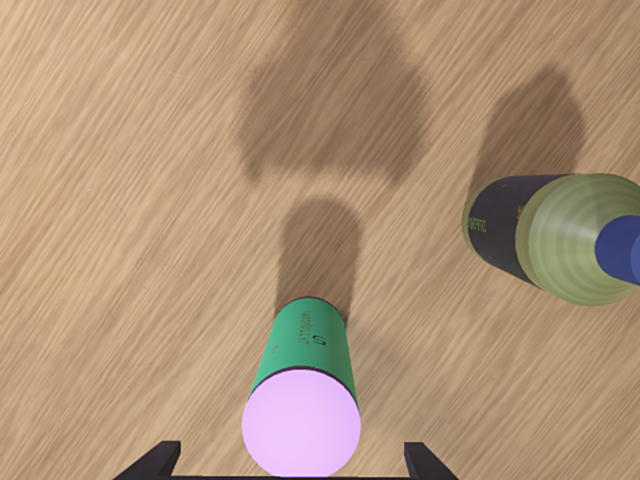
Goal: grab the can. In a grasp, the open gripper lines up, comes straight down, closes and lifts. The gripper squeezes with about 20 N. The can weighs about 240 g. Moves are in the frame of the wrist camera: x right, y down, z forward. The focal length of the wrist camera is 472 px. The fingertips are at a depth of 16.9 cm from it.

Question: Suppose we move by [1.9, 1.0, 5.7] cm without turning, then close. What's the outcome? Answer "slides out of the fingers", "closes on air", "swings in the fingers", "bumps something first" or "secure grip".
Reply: bumps something first

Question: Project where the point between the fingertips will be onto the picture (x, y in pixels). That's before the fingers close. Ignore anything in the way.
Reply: [339, 416]

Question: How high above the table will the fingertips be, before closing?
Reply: 11.9 cm
